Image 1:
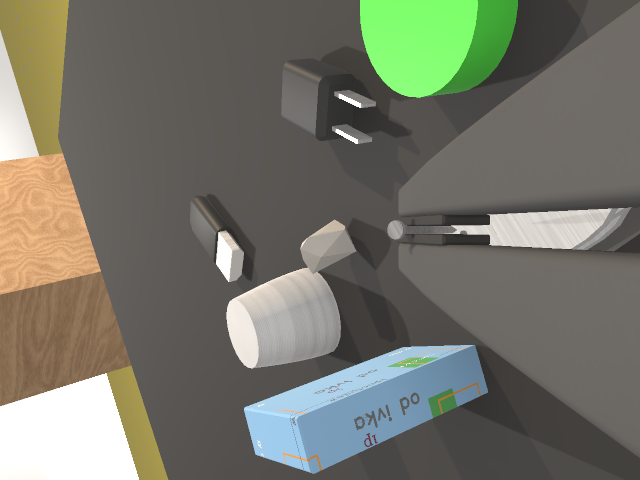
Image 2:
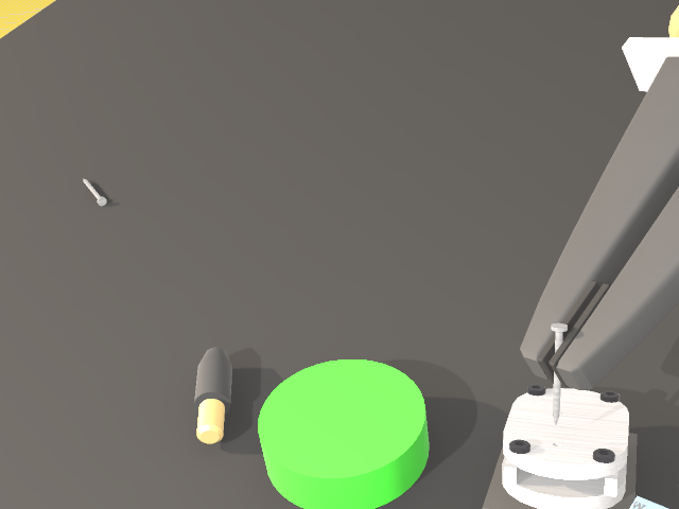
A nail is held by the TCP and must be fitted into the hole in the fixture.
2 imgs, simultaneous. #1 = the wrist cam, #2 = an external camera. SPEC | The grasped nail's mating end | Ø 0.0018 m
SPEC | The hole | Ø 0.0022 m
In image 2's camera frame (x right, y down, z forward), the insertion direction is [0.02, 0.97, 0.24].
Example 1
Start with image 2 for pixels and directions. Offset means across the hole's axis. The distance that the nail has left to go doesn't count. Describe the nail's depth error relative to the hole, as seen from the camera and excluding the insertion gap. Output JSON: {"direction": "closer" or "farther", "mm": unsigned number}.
{"direction": "farther", "mm": 1.3}

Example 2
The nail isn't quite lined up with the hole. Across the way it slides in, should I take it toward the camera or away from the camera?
toward

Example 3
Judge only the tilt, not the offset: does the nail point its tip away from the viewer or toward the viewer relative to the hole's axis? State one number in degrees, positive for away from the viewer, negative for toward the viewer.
0

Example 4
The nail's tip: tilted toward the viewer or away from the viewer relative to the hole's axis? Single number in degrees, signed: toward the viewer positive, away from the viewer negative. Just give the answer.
0
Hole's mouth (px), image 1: (463, 234)
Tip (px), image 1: (456, 229)
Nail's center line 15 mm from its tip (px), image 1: (424, 229)
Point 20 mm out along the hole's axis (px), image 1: (420, 235)
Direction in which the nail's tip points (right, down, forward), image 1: [0.65, 0.00, 0.76]
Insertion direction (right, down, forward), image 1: [0.65, 0.00, 0.76]
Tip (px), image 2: (555, 425)
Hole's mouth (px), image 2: (557, 444)
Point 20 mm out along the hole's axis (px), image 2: (559, 370)
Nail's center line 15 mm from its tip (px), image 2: (557, 369)
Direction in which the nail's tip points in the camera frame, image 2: [0.02, 0.97, 0.24]
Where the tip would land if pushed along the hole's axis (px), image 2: (555, 442)
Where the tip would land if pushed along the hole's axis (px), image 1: (466, 229)

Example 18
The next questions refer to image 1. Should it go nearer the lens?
No
